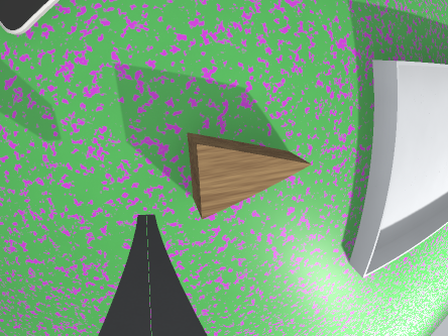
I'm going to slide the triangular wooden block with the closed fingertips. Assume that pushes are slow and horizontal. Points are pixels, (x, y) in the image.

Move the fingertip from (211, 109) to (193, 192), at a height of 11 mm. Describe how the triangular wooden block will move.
It slides, and turns counterclockwise by about 65° (seen from above).
